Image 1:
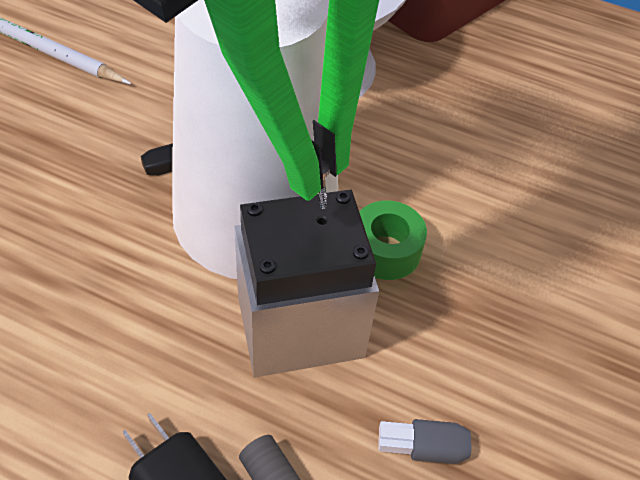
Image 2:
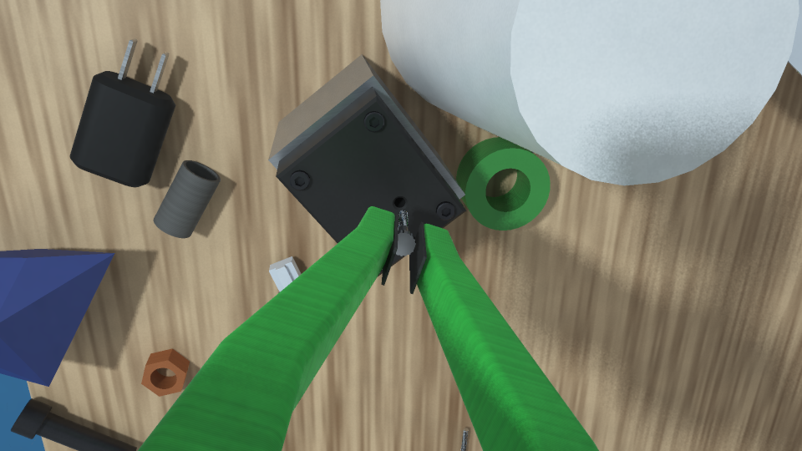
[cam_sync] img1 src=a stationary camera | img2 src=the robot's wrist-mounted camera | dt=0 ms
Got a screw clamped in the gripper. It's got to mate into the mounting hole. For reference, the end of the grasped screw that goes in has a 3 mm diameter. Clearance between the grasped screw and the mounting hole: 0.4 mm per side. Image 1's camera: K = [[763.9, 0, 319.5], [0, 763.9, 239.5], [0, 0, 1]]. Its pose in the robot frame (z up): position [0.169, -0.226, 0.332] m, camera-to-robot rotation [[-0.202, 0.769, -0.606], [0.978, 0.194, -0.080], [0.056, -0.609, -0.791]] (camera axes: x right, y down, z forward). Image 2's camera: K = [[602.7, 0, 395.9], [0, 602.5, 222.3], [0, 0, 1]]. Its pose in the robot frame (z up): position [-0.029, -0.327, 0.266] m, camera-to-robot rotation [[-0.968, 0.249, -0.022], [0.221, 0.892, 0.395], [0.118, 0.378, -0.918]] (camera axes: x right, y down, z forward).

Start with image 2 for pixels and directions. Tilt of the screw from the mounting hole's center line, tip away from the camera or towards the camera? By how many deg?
5° away

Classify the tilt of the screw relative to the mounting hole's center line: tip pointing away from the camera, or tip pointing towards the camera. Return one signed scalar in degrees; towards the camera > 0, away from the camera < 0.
-5

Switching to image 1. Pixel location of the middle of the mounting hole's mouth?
[322, 220]

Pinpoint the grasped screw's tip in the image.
[323, 206]

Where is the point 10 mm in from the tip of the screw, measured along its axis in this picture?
[322, 192]

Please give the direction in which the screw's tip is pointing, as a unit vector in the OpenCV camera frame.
[0.05, 0.53, 0.85]

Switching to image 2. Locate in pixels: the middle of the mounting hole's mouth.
[400, 203]

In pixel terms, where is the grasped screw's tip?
[403, 214]

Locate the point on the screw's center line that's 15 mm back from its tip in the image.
[403, 230]

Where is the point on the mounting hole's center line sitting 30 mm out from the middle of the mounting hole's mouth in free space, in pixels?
[412, 239]

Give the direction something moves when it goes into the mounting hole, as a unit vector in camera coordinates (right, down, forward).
[-0.12, -0.38, 0.92]

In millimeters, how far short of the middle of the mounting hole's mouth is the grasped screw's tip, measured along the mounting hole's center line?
9.5 mm

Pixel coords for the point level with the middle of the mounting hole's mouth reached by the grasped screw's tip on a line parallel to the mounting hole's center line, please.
[399, 203]

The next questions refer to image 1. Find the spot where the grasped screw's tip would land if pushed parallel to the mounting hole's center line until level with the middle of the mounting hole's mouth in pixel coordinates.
[322, 220]

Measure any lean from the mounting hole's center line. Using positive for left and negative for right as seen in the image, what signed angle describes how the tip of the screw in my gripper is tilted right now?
-5°

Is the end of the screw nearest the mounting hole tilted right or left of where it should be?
right
